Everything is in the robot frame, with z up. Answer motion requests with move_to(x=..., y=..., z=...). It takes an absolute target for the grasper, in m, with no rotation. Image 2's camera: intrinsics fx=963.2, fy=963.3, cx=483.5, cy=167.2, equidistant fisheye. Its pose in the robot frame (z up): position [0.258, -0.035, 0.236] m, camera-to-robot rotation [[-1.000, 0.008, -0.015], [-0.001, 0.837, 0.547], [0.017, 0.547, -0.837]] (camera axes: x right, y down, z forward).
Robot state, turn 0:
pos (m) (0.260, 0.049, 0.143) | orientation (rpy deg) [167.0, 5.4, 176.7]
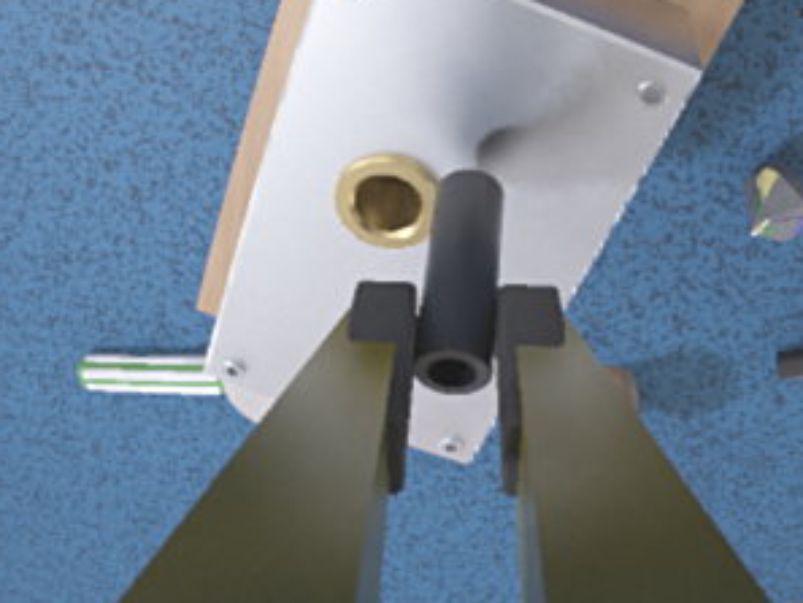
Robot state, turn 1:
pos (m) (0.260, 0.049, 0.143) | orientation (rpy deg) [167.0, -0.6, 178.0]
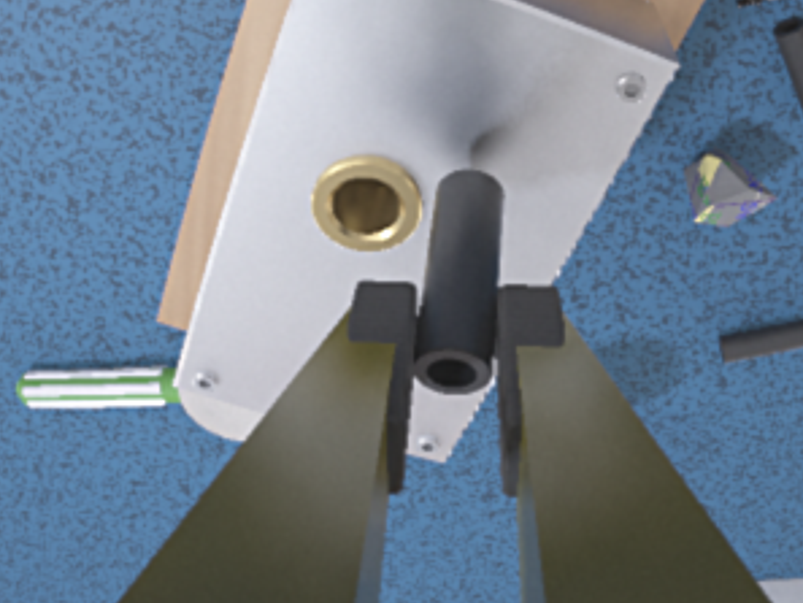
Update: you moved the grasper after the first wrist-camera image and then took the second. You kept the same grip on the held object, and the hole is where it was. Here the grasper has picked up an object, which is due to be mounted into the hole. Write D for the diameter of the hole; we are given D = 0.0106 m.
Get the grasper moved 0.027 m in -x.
move_to(x=0.233, y=0.049, z=0.143)
